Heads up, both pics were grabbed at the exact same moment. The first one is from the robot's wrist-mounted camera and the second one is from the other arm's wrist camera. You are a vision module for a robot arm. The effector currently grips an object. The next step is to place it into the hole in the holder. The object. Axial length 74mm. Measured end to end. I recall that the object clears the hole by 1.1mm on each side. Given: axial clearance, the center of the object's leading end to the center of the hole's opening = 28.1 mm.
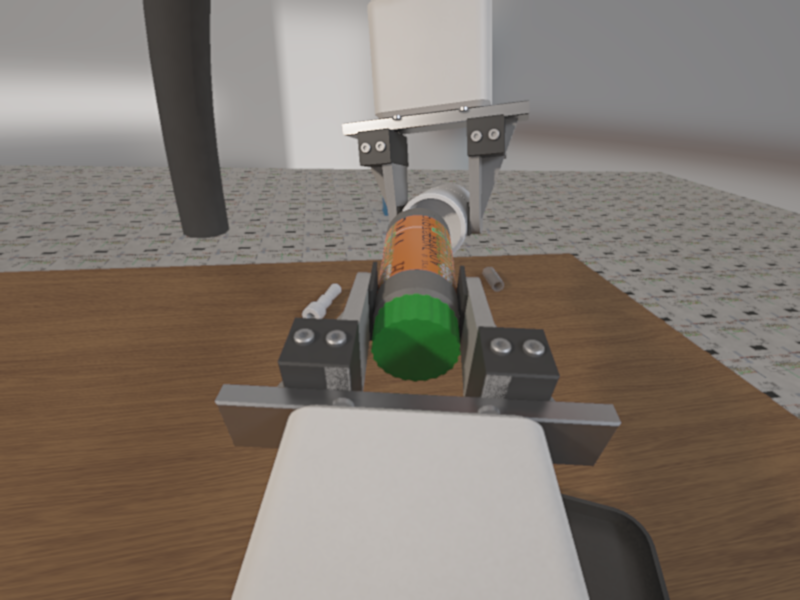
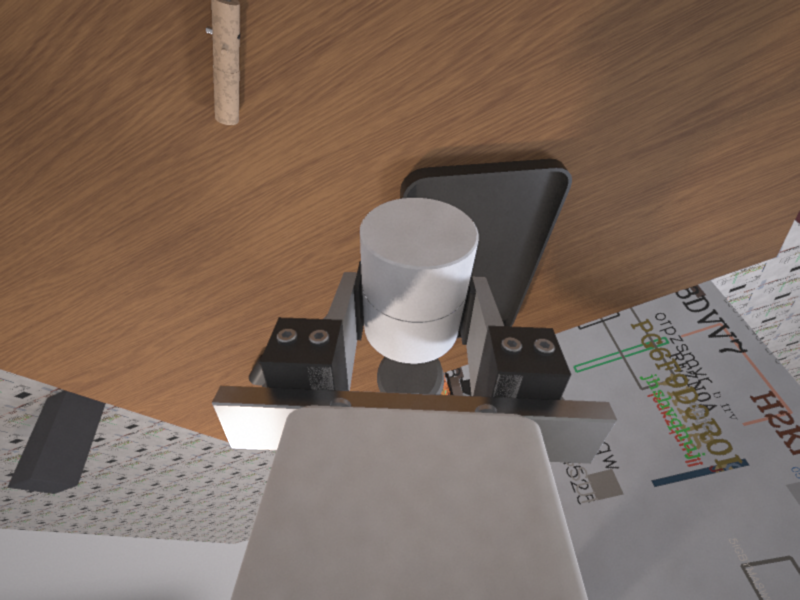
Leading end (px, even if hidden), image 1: [418, 235]
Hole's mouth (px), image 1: [431, 228]
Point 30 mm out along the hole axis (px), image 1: [416, 243]
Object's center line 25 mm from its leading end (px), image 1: [417, 265]
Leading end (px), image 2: [408, 373]
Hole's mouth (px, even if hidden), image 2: [411, 325]
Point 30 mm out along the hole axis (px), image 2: [407, 369]
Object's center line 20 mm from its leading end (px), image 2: [415, 386]
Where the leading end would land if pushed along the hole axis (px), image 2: [412, 331]
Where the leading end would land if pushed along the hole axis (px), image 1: [431, 222]

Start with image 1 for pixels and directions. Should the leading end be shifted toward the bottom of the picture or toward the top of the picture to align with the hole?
Down

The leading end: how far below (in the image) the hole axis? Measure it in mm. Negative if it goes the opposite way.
-3.1

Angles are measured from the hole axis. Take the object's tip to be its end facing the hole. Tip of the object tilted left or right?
Left

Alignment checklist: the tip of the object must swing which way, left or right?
right

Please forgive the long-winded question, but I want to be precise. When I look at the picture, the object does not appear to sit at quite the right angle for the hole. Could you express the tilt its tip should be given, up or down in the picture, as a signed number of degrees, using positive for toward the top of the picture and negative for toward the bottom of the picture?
-14°
